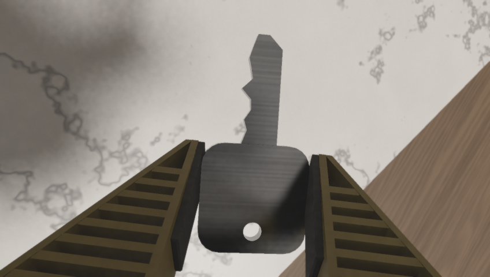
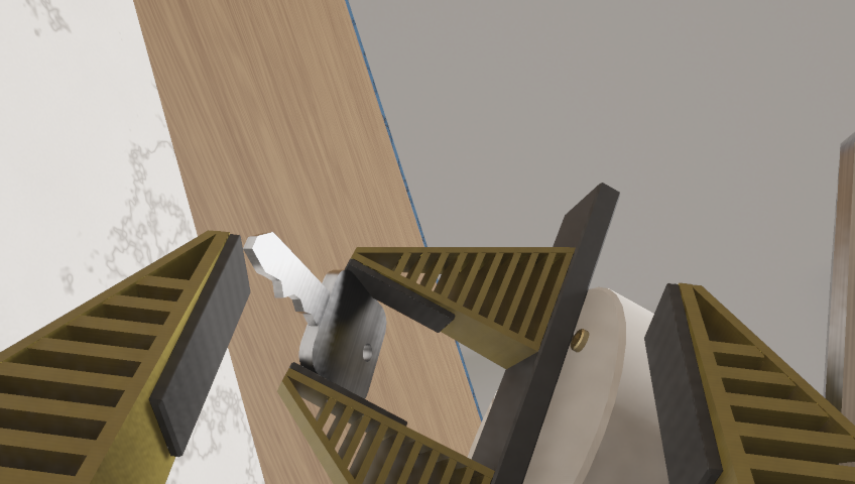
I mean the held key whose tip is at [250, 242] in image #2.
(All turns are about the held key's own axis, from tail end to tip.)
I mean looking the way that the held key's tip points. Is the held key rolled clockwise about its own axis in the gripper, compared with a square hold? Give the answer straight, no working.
Yes

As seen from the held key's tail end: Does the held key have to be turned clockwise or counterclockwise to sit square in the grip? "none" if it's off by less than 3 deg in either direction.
Counterclockwise

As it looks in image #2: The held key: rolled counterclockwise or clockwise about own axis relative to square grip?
Counterclockwise

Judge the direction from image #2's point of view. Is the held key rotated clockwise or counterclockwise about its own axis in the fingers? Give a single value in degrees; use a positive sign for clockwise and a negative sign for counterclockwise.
-10
